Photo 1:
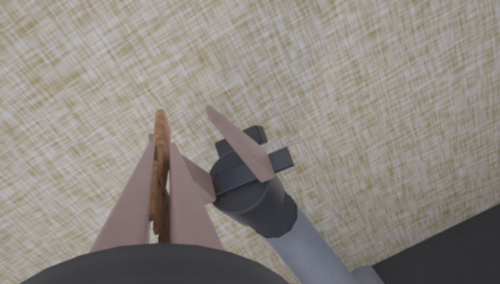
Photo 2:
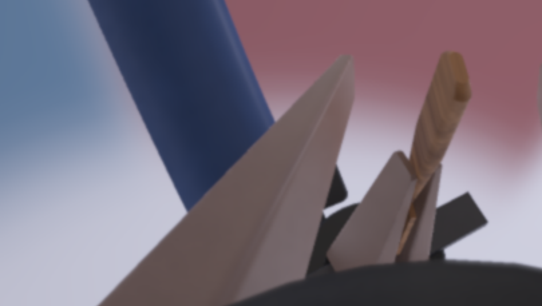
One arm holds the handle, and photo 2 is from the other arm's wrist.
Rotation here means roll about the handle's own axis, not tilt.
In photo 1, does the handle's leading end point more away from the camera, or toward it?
away
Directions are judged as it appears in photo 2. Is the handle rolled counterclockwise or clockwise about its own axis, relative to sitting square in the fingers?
clockwise
